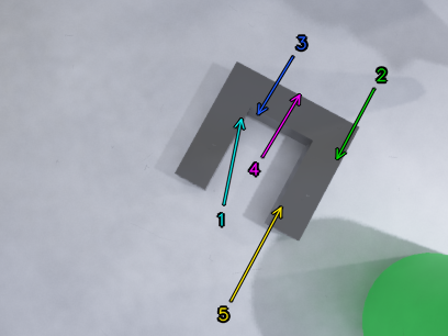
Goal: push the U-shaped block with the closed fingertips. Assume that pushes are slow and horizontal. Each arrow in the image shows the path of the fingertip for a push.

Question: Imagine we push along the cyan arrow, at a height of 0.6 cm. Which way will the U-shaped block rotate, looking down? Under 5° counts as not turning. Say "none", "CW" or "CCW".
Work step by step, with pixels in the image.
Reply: The push goes from [223, 204] to [241, 119].
In the image, it goes mostly up.
The center of mass is at [270, 143].
The push's line passes left of the center of mass.
Pushing up, left of the center of mass, turns it clockwise.
Answer: CW
